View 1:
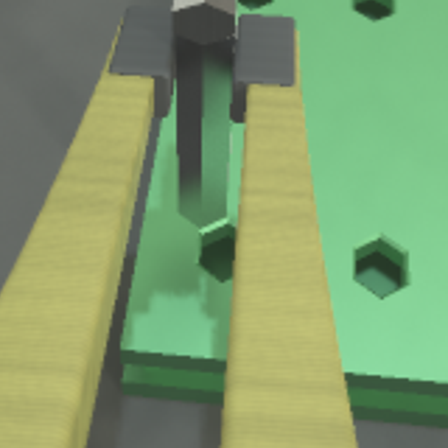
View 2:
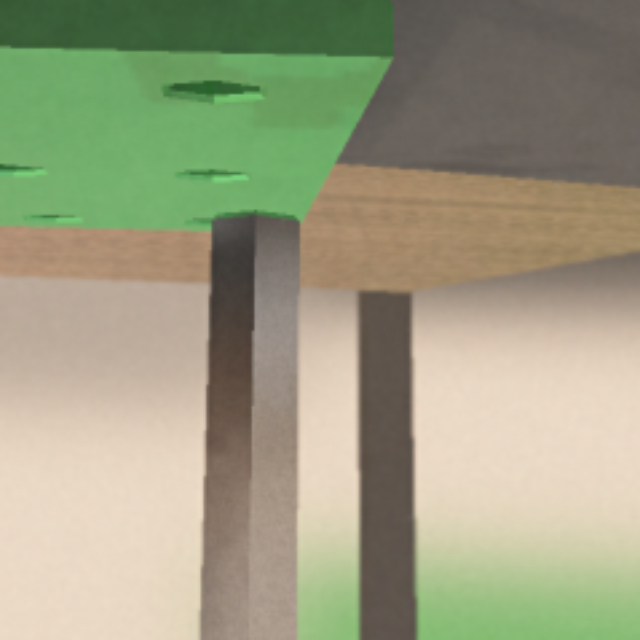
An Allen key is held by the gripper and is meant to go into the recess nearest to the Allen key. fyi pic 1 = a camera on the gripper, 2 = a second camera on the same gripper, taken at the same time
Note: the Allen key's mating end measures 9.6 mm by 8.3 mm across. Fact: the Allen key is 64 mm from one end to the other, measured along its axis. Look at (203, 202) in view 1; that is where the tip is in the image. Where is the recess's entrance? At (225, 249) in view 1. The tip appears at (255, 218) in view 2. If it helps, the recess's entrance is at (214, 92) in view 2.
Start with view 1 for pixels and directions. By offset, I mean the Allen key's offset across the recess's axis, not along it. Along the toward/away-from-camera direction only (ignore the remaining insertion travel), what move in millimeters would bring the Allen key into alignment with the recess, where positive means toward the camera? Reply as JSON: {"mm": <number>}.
{"mm": 2}

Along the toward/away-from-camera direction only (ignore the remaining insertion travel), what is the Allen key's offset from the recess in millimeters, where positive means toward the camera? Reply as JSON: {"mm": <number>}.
{"mm": -2}

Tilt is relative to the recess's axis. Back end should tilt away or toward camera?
away

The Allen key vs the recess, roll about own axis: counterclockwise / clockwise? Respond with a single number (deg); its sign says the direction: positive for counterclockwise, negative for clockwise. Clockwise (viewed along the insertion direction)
2

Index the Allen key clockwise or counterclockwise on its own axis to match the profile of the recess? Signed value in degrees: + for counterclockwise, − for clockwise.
-2
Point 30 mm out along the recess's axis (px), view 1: (230, 150)
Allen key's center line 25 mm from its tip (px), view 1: (204, 125)
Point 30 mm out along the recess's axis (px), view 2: (205, 418)
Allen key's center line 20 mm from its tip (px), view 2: (251, 440)
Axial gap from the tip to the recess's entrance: 12 mm
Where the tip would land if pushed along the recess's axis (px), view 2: (257, 96)
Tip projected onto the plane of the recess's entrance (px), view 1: (202, 238)
